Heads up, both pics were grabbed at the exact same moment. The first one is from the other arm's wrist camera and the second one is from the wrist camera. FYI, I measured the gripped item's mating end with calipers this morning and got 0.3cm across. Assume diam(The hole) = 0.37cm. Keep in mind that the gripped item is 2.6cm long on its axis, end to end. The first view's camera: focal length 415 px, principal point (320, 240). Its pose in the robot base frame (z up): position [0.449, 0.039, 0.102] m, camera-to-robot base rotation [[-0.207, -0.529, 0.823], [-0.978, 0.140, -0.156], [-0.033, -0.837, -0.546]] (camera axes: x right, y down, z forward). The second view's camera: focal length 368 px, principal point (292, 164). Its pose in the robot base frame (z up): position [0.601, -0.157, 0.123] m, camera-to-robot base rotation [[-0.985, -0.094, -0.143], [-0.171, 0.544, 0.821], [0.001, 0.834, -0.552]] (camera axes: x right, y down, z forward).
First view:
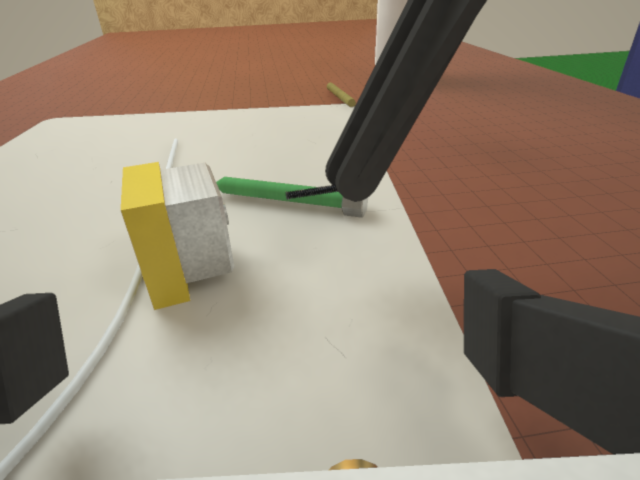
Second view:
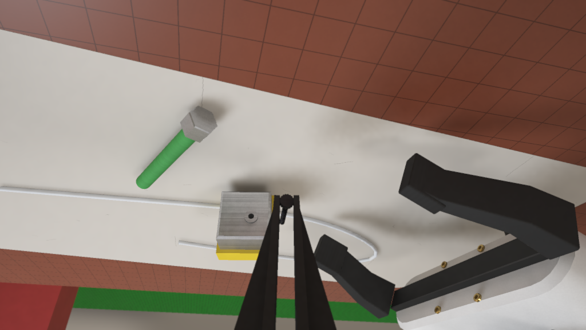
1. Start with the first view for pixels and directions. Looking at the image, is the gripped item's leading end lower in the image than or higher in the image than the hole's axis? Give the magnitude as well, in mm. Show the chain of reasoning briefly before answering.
Tip at (286, 195), hole at (226, 214)
Gap along the axis ≈ 18.9 mm
Pushed straight in, it lands at (230, 206)
Its miss has a component of 6.3 px up in the image
Scale that way ≈ 2.85 px/mm
Offset = 6.3 / 2.85 = 2.2 mm
So: 2.2 mm higher
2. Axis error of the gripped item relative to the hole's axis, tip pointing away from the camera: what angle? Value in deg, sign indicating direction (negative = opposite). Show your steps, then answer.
Tip at (286, 195)
10 mm back along its center line: (314, 191)
If it were straight, that would be at (313, 190)
The difference has a component of 0.7 px closer to the camera
At about 0.84 px/mm, that's 0.7 / 0.84 = 0.8 mm
Its rear end leans asin(0.8 / 10) = 5° that way, so its tip points farther from the camera
So: 5
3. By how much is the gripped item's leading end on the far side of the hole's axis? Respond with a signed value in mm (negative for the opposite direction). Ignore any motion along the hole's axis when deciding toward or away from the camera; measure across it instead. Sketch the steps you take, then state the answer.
The first view: tip at (286, 195), hole at (226, 214)
The second view: tip at (282, 222), hole at (251, 216)
Let g be the gap along the axis, d the offset away from the first view's camera, and s the offset downward in the first view
s ≈ -2.2 mm
In the first view it looks 20.7 mm out along the axis: 1.0 g - 0.08 d = 20.7
In the second view it looks 15.9 mm across the axis (right is positive): -0.76 d + 0.65 s = 15.9
Solving: g = 18.9 mm, d = -22.8 mm
So: -22.8
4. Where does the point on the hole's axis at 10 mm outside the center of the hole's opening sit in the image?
(252, 208)
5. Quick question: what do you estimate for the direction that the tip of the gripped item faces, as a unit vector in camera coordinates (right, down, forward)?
[-0.97, 0.17, -0.20]
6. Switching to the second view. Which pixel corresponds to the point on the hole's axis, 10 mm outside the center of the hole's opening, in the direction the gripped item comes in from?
(249, 208)
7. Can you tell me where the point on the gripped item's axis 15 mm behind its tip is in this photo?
(284, 210)
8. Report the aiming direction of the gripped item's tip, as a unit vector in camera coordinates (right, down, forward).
[-0.12, 0.55, 0.83]
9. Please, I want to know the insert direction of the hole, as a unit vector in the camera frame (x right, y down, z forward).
[-0.02, 0.55, 0.83]
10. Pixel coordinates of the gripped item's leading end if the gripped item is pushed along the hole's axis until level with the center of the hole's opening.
(282, 235)
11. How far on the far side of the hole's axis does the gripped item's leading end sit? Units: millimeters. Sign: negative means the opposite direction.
-15.1
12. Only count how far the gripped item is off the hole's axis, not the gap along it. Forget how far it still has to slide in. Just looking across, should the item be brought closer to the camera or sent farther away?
farther away
